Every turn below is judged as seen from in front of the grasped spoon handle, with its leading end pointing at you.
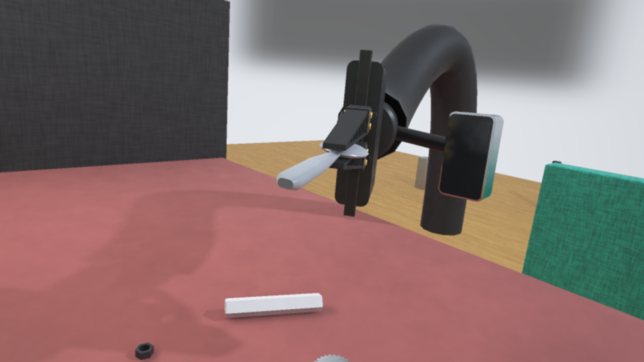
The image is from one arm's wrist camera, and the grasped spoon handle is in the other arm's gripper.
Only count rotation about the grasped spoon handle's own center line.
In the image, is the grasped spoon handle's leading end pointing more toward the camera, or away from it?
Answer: toward

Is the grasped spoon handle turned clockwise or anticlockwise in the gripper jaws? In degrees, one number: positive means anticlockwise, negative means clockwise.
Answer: -7.4
